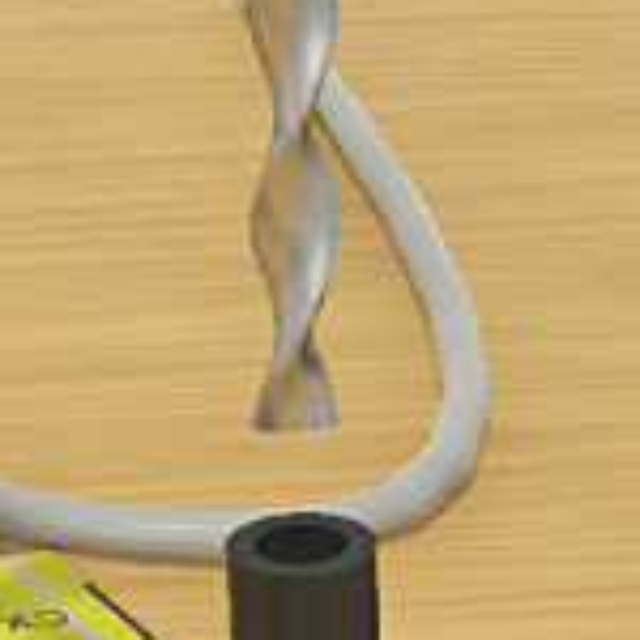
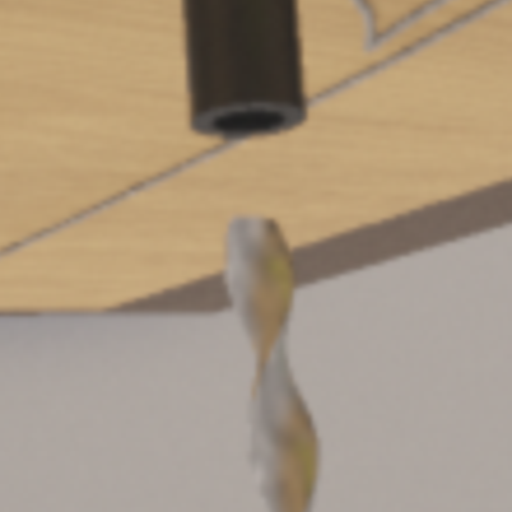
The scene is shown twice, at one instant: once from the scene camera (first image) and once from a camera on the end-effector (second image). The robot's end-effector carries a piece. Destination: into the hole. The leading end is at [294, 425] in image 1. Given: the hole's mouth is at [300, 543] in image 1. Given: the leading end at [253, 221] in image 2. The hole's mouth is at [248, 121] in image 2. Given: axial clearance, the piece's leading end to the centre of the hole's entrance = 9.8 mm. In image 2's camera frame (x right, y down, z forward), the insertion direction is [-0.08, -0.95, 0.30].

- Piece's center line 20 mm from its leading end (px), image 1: [293, 168]
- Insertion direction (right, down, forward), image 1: [0.10, 0.91, 0.41]
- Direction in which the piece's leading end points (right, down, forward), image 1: [0.07, 0.93, 0.37]
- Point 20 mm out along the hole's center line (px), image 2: [263, 327]
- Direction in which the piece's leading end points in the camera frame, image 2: [-0.14, -0.94, 0.30]
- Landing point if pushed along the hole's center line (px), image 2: [246, 121]
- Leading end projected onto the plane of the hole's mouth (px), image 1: [299, 545]
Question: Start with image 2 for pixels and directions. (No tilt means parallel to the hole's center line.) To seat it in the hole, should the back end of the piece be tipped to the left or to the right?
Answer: left
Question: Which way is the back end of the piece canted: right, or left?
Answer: It's canted right.
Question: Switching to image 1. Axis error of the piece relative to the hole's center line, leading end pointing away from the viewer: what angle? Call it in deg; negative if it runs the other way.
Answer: -3
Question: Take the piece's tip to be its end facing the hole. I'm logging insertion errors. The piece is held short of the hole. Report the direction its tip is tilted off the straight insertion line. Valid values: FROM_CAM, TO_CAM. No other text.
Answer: TO_CAM
